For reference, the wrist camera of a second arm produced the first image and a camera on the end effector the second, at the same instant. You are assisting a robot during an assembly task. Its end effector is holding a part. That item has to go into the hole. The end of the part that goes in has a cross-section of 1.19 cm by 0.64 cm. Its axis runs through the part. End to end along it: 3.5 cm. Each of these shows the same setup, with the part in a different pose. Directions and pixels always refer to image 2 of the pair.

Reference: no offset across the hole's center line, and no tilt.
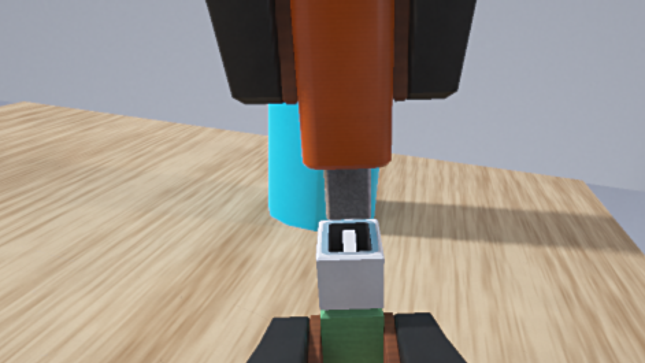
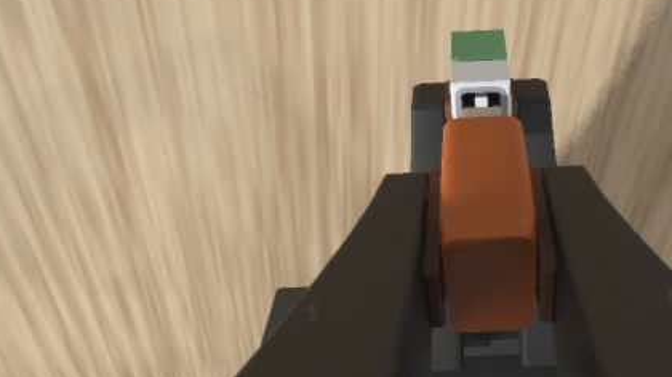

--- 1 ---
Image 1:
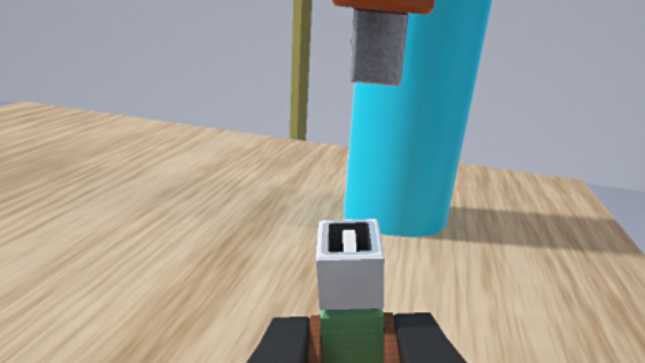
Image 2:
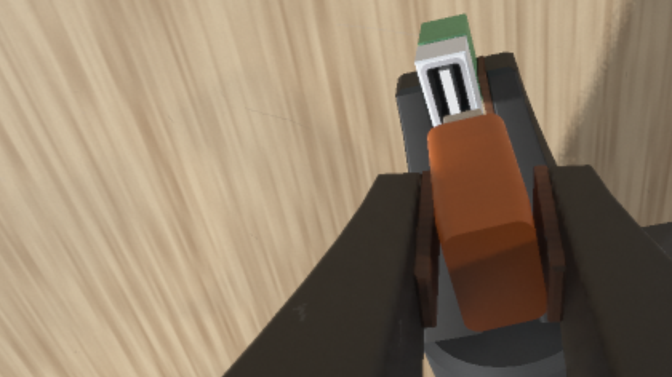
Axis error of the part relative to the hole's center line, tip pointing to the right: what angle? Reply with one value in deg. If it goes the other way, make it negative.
-5
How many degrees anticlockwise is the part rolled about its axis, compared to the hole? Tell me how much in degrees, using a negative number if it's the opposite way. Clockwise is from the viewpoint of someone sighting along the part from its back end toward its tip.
-1
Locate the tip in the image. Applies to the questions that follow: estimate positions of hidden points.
(469, 144)
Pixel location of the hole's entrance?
(450, 95)
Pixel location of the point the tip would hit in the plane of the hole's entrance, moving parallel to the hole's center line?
(469, 89)

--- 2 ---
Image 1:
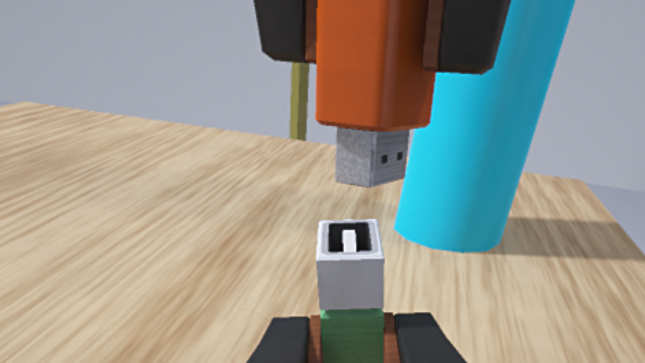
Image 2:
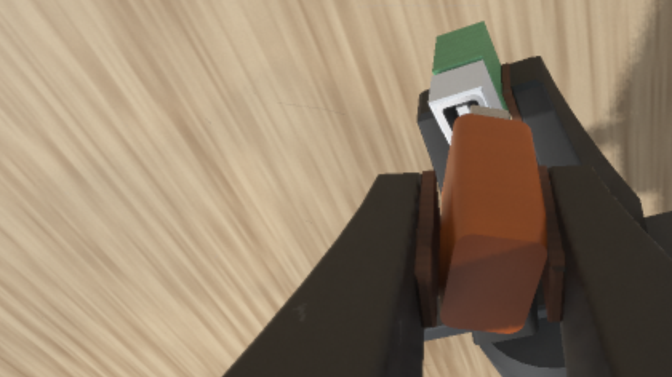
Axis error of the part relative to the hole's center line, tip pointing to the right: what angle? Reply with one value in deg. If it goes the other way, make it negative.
-2
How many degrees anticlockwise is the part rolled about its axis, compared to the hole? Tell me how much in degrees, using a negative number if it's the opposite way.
-31
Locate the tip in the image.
(483, 139)
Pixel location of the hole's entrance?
(471, 130)
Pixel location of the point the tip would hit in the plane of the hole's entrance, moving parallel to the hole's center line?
(484, 111)
